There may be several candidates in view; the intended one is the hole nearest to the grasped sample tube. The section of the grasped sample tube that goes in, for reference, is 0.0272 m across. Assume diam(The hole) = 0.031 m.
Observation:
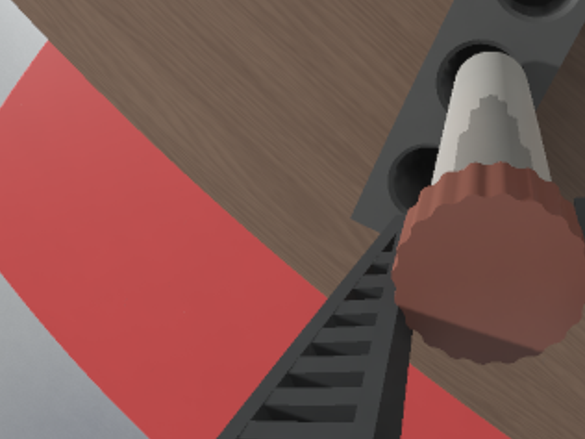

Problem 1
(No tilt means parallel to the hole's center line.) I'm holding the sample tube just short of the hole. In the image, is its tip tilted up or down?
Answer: Up
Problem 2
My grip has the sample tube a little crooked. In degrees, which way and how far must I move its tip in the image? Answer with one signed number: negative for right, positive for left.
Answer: -2°
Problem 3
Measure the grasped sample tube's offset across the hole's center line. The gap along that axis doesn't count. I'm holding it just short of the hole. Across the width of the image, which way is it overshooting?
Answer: To the right.
